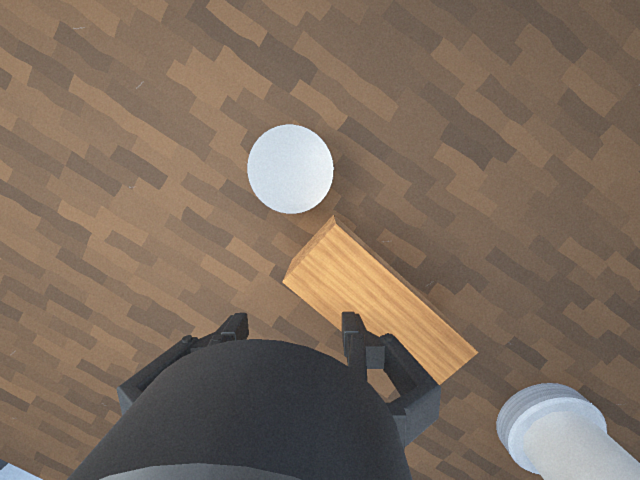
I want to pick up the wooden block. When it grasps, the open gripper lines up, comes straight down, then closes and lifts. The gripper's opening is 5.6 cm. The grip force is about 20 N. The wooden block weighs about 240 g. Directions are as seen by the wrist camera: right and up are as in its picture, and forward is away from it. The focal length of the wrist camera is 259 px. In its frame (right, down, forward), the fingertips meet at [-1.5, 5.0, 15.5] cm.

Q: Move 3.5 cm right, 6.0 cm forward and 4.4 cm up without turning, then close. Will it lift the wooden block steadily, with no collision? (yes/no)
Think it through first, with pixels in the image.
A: Open fingertips: [310, 248] and [377, 246]
Their height above the table: 1.0 cm
Way in: a finger hits the wooden block at [296, 272].
Answer: no
